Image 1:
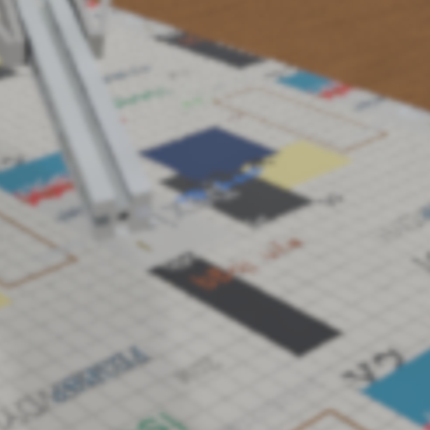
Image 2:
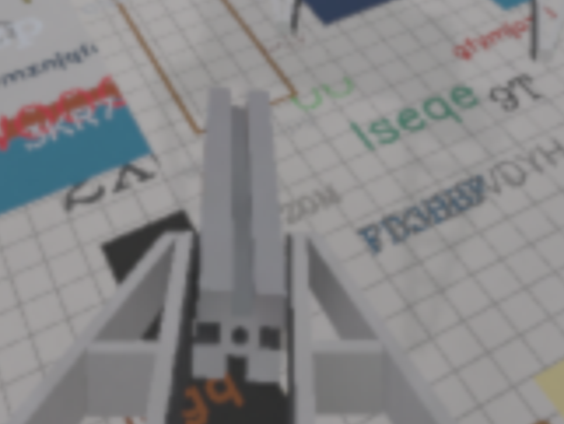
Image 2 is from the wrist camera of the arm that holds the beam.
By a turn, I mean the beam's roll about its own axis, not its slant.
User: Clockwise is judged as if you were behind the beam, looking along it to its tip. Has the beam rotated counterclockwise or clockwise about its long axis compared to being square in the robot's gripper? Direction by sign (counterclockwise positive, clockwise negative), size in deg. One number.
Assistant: -6
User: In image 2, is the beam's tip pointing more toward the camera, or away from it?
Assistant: Away
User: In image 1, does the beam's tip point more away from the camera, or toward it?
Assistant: Toward
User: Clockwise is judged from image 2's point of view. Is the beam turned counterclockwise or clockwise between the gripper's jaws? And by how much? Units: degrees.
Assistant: 6 degrees clockwise
